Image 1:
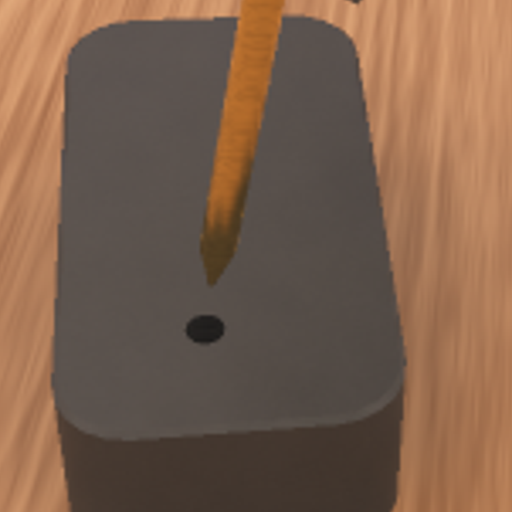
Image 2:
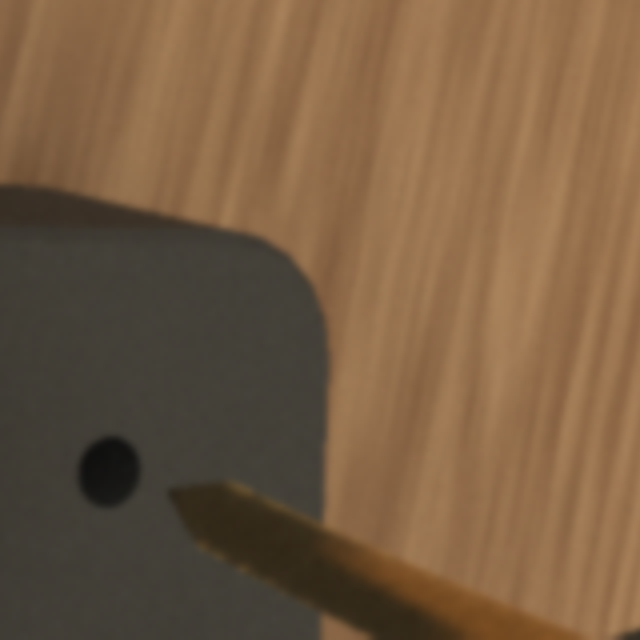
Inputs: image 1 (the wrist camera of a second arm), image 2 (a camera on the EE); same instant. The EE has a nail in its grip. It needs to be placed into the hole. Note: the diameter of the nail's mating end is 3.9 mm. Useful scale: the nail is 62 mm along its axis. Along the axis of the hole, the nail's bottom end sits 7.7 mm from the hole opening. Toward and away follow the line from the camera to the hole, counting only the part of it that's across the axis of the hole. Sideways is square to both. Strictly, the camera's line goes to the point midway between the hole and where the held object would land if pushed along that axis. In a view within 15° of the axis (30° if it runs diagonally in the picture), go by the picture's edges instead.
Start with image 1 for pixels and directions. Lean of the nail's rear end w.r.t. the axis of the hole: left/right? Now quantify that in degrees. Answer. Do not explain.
9 degrees right

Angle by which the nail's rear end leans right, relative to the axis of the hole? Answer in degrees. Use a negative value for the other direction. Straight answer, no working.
9
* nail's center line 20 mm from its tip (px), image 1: (236, 149)

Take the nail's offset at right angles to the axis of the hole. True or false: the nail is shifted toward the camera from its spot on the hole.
True
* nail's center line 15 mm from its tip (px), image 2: (306, 560)
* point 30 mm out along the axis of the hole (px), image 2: (462, 611)

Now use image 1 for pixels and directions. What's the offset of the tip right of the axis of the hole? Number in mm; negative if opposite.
0.9

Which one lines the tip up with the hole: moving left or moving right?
left
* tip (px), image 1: (211, 285)
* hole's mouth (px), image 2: (109, 472)
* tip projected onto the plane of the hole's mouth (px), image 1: (213, 333)
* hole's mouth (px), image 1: (205, 329)
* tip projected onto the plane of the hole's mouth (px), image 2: (97, 460)
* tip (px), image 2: (172, 492)
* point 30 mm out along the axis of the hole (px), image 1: (194, 124)

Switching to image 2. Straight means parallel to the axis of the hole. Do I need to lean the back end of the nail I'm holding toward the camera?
No.

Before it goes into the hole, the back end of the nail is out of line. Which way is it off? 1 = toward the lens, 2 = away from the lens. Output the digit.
1
